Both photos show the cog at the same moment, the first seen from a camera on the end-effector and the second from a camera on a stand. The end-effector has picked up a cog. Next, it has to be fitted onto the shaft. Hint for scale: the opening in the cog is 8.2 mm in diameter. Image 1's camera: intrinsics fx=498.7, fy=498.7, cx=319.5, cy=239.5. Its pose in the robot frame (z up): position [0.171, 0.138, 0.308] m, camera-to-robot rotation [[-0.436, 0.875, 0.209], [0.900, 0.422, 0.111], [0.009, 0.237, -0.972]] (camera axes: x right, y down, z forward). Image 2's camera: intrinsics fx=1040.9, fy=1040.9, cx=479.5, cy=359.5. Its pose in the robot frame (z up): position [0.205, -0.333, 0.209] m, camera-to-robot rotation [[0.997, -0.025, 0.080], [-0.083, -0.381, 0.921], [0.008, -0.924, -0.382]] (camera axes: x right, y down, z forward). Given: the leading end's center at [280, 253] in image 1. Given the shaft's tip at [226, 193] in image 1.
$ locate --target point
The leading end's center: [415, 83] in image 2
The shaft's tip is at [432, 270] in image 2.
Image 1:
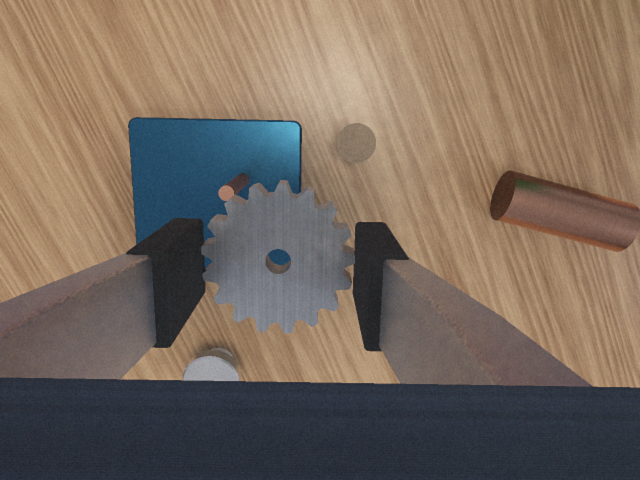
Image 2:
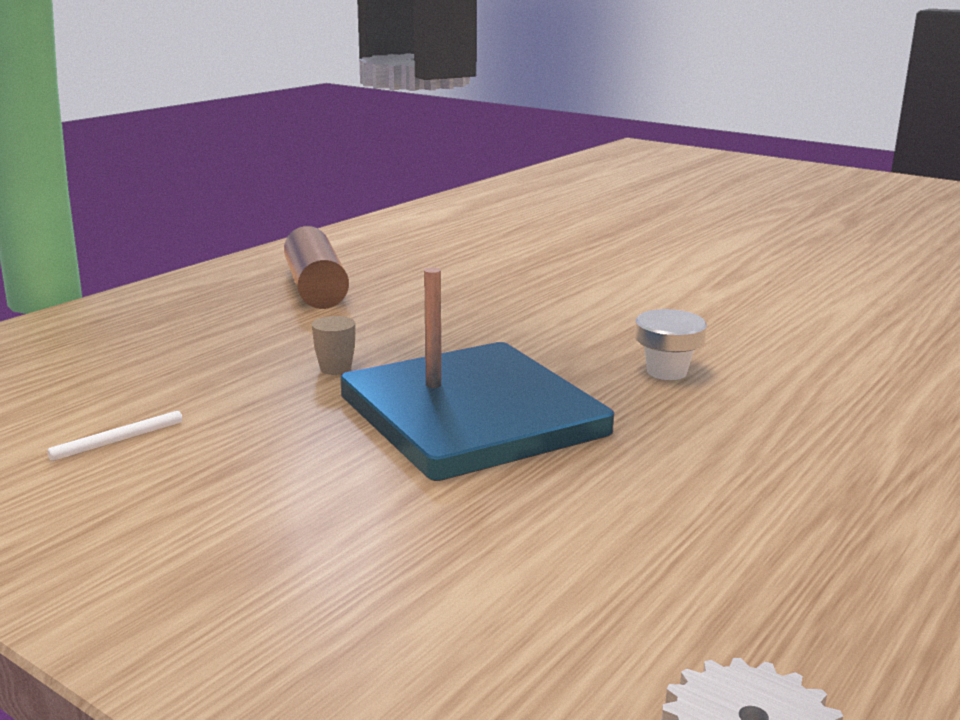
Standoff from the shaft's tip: 78 mm
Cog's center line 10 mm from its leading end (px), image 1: [278, 261]
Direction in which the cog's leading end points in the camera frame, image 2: [-0.01, 0.92, 0.38]
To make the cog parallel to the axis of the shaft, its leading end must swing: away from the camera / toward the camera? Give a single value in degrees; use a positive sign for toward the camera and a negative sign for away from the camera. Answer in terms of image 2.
0.0
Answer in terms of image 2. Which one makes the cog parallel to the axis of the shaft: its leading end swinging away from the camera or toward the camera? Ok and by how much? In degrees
0.0°
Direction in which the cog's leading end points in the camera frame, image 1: [-0.01, -0.24, 0.97]
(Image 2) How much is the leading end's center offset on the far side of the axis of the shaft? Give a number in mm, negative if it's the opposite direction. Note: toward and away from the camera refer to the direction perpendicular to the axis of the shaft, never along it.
+32
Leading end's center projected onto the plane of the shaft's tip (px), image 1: [291, 211]
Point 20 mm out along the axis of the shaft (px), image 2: [432, 226]
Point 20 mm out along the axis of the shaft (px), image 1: [218, 200]
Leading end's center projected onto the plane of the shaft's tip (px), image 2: [417, 250]
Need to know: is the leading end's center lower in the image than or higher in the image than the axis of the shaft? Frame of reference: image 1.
Lower
